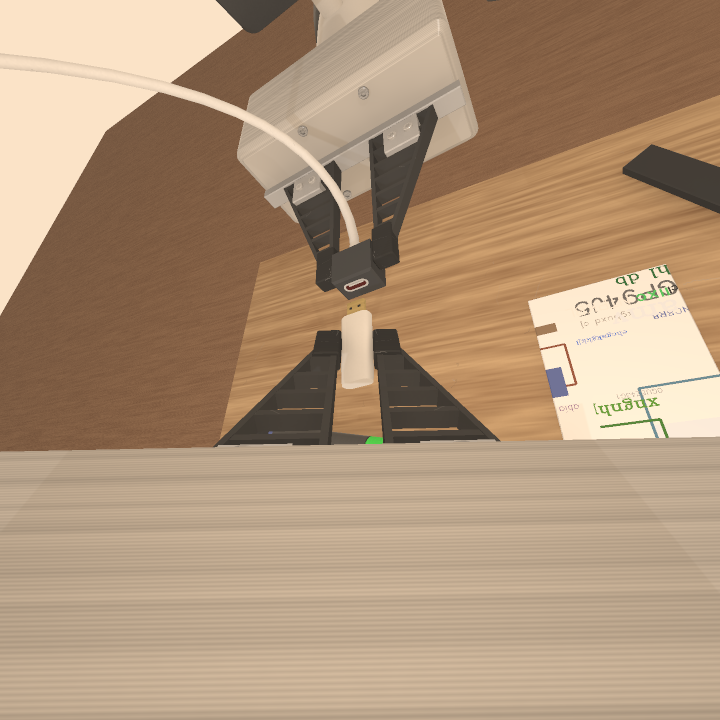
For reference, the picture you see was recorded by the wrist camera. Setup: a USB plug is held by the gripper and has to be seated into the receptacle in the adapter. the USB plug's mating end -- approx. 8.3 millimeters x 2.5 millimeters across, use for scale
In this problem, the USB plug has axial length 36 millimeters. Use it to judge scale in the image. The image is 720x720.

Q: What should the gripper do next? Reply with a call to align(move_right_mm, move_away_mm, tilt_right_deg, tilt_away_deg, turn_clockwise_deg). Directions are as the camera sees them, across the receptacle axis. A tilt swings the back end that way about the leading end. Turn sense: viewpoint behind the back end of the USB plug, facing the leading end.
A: align(0.0, 0.0, 0, 0, 0)
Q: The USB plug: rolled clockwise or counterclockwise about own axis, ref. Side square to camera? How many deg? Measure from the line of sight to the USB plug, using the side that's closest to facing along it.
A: counterclockwise, 30°
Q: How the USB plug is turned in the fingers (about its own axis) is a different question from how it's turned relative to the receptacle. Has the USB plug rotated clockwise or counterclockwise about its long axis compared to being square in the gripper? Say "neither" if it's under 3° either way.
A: counterclockwise
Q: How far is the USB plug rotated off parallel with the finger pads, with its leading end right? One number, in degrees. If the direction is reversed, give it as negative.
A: 0
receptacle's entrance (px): (356,285)
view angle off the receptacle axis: 50°
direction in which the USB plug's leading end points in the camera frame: [-0.02, -0.88, 0.48]
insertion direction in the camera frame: [-0.02, -0.88, 0.48]
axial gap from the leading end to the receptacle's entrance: 8.4 mm
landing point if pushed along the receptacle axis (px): (356,285)
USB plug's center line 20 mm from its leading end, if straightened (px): (356,345)
